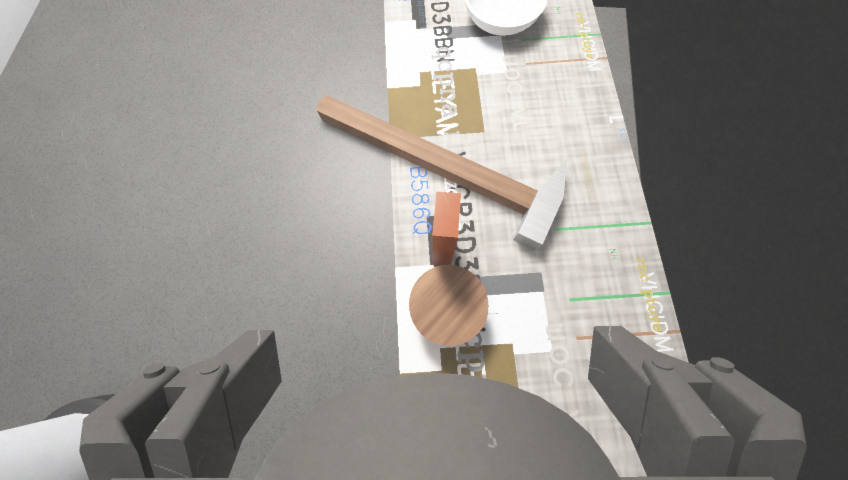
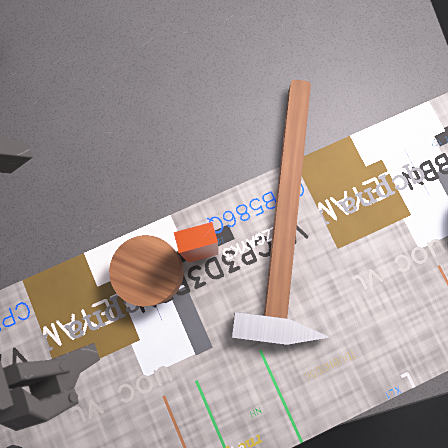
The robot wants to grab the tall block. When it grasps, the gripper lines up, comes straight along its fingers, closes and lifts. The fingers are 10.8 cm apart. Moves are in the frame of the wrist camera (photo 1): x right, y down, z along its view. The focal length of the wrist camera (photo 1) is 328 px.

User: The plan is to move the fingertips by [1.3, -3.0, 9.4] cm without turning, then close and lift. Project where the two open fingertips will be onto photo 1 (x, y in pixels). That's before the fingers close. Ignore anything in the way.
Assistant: [364, 256] and [535, 253]

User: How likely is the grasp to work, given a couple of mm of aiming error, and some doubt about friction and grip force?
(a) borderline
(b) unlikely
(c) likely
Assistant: b

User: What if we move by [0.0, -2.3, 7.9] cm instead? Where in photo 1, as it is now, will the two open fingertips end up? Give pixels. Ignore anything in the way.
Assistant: [337, 269] and [521, 266]

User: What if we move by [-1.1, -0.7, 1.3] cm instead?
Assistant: [264, 328] and [544, 324]

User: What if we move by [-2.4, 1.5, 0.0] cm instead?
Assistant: [210, 400] and [521, 397]

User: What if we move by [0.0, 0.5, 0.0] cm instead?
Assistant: [278, 372] and [591, 369]
